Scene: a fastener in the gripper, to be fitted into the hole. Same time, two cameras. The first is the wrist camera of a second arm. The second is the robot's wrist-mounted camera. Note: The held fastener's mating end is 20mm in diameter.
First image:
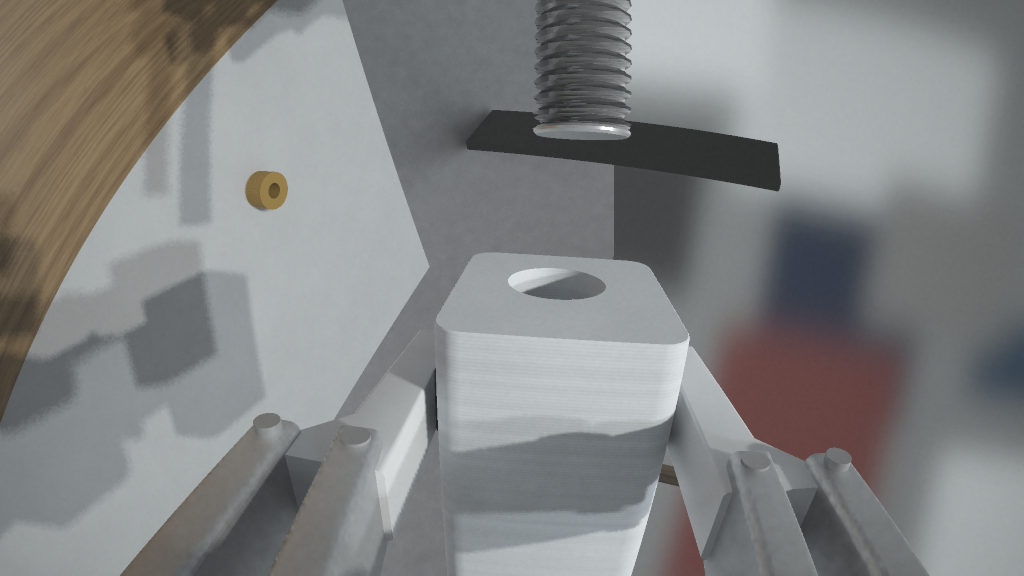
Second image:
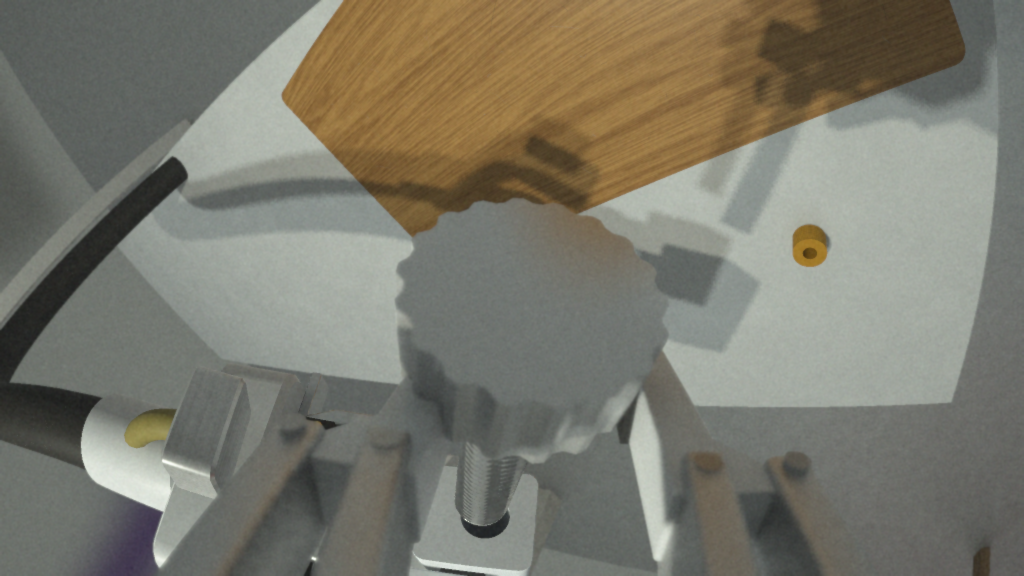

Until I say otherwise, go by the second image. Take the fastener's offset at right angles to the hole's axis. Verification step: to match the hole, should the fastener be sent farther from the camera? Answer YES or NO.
YES

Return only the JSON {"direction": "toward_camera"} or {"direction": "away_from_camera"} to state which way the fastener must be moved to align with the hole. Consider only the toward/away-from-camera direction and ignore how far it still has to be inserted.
{"direction": "away_from_camera"}

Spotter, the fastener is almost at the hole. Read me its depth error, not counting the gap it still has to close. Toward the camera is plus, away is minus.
+3.2 mm

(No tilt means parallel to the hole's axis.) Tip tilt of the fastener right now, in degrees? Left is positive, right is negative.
+7°

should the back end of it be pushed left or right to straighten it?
left

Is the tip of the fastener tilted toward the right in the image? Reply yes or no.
no
